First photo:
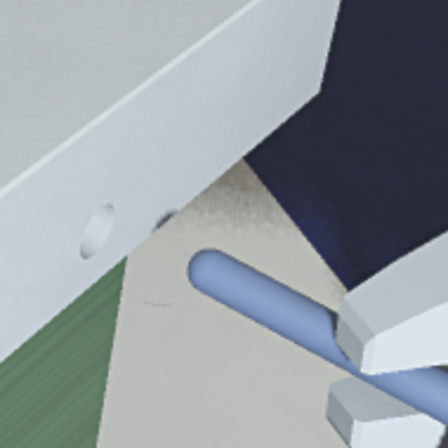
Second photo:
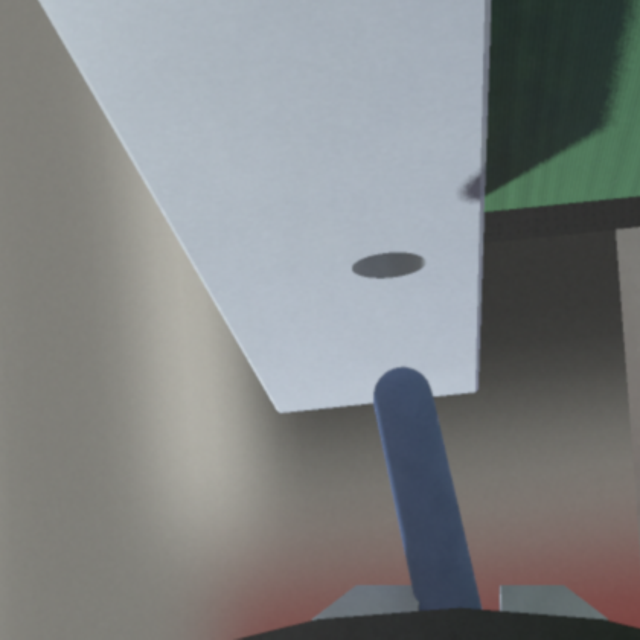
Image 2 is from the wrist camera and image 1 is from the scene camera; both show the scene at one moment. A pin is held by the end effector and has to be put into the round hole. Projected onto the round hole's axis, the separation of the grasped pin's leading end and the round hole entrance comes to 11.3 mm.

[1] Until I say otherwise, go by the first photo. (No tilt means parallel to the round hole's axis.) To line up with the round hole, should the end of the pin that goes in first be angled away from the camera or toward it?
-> away
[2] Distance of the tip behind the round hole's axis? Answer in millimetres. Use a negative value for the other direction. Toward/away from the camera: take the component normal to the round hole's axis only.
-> 2.1
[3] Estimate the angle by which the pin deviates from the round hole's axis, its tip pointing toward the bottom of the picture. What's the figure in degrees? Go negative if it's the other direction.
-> -1
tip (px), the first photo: (190, 260)
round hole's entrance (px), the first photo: (97, 231)
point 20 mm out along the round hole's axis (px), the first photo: (241, 305)
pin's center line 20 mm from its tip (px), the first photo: (344, 343)
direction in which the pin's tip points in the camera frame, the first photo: [-0.81, -0.46, 0.36]
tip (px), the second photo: (396, 369)
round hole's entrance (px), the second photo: (389, 265)
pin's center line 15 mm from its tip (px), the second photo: (431, 528)
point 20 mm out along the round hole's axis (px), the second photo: (407, 469)
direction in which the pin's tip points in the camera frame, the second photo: [-0.22, -0.86, 0.47]
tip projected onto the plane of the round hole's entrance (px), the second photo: (386, 255)
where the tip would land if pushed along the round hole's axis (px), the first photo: (111, 220)
